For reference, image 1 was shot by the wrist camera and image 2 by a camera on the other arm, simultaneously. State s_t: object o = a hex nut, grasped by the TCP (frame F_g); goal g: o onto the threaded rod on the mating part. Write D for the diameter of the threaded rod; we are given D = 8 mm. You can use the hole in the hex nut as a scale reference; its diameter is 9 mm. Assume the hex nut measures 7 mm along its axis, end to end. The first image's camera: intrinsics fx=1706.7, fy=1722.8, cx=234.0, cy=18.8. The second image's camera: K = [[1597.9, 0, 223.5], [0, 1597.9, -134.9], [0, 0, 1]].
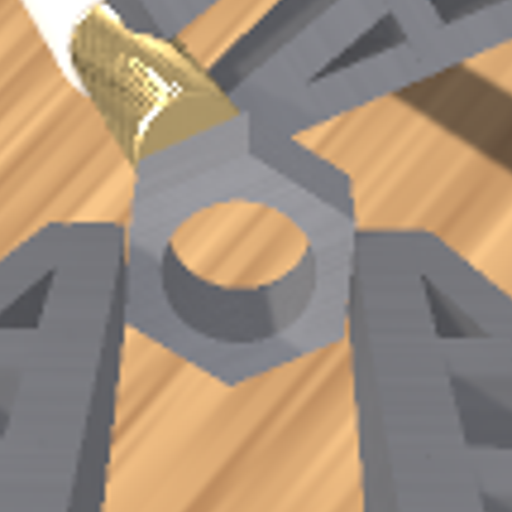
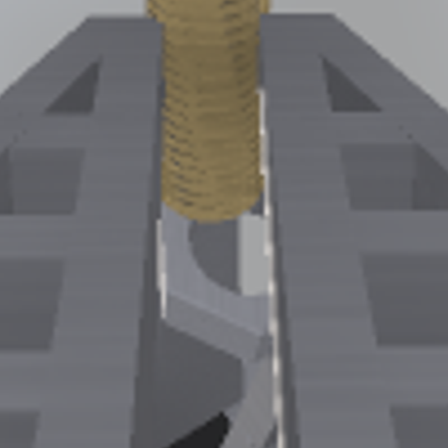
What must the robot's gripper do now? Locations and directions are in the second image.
Tilt the hex nut's rear end 4° to the right and 15° toward the viewer, pivoting on its leading end. Shift the hex nut 3 mm to the left. Then push it straight on.
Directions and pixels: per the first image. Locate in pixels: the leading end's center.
(239, 221)
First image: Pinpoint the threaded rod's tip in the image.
(193, 150)
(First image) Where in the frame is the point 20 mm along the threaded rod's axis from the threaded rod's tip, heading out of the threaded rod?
(277, 265)
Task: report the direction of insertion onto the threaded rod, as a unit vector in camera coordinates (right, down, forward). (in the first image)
[-0.25, -0.23, 0.94]
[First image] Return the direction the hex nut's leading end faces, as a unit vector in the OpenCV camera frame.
[0.01, -0.32, 0.95]
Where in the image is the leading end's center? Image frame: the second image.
(249, 235)
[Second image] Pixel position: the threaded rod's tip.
(210, 179)
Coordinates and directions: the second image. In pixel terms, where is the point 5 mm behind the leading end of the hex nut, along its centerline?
(244, 259)
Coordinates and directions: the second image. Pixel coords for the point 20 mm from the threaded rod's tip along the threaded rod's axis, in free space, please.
(211, 340)
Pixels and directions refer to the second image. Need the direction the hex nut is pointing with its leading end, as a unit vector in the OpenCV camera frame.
[0.07, -0.56, -0.82]
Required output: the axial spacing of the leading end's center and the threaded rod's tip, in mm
7
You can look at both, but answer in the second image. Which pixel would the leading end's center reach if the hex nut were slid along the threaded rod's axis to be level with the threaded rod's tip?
(250, 176)
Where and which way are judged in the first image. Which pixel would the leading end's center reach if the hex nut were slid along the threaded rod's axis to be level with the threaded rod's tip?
(214, 185)
